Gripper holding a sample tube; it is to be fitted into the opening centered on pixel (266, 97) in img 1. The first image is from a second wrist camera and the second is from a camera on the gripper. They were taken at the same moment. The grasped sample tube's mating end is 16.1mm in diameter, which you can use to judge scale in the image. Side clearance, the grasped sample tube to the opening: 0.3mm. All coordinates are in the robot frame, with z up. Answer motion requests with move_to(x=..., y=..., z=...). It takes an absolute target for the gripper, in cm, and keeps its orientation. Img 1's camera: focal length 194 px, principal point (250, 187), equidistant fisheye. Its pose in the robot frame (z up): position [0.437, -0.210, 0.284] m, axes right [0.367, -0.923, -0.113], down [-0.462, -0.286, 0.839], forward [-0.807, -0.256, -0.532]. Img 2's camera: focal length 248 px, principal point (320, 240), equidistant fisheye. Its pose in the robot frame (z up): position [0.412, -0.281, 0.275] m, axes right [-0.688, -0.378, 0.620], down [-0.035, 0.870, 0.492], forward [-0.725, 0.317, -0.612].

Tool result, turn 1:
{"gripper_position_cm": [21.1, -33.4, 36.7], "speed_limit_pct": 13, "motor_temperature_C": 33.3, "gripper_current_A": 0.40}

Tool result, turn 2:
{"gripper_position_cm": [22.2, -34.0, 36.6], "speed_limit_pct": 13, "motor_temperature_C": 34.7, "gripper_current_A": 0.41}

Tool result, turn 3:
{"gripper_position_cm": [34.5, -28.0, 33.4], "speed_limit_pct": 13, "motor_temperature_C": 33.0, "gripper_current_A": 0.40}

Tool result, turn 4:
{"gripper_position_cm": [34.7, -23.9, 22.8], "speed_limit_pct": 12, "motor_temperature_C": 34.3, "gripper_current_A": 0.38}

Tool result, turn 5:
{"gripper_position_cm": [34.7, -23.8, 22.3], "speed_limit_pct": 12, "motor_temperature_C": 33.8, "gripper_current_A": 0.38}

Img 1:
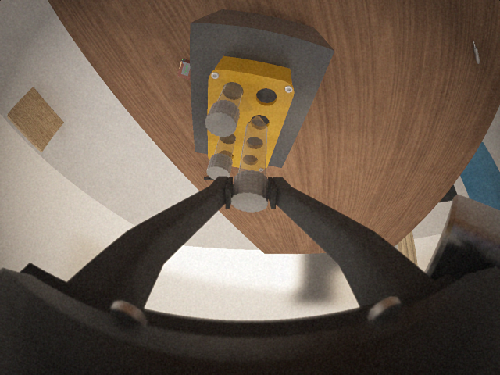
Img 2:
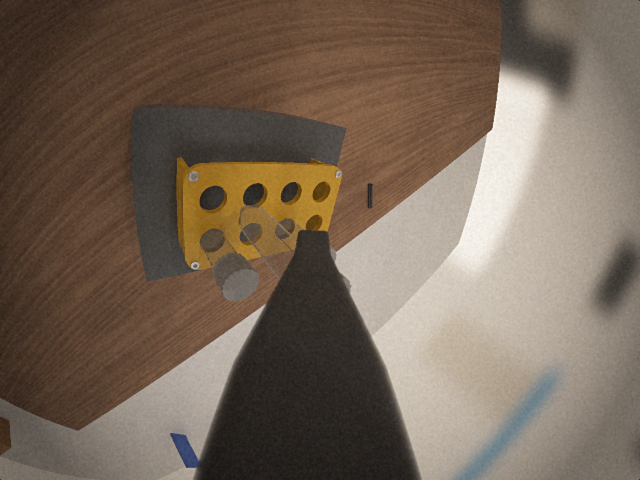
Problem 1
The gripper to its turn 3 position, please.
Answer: move_to(x=34.5, y=-28.0, z=33.4)
